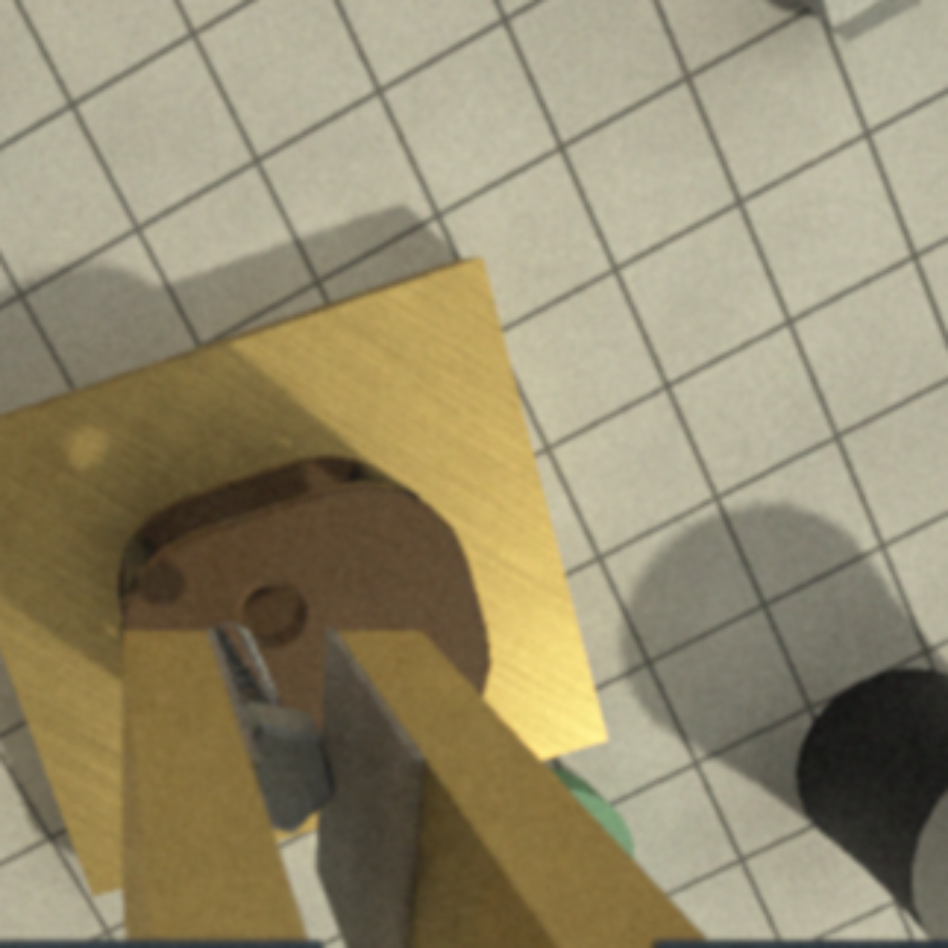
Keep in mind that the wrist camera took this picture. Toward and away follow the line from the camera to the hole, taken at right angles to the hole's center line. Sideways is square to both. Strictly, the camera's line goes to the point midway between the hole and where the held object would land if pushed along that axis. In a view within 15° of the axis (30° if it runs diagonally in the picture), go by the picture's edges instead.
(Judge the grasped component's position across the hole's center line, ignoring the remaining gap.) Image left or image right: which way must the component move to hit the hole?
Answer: Image right
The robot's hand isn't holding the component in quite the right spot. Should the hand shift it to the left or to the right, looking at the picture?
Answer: It should shift it to the right.
